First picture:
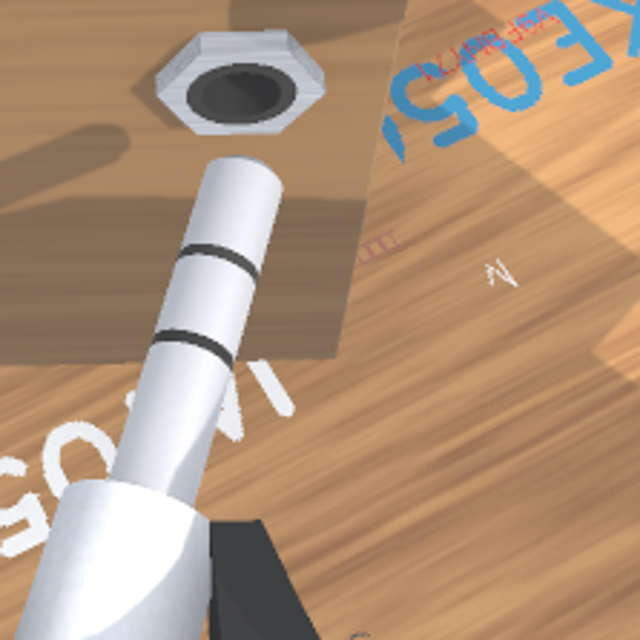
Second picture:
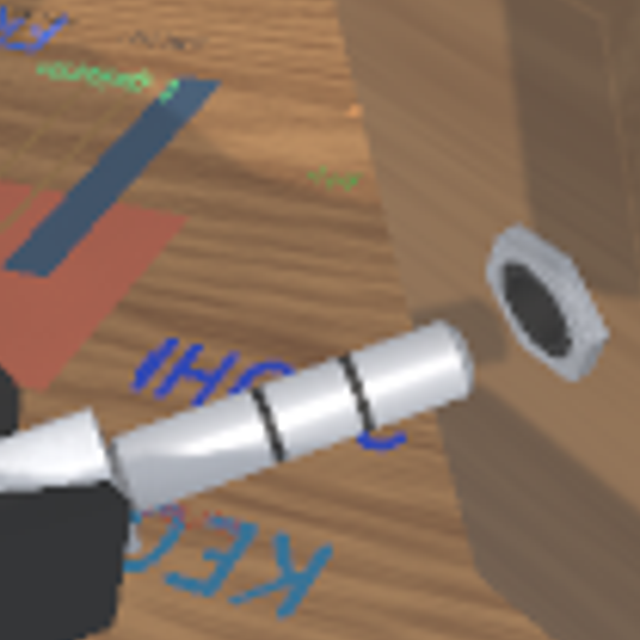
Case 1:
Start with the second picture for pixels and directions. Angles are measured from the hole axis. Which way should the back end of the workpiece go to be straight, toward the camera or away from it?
Toward the camera, by 13°.

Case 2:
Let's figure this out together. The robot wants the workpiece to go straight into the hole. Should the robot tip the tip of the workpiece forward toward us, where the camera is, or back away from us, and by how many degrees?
Back away from us, 13 degrees.

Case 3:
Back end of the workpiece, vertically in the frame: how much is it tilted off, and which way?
13°, up
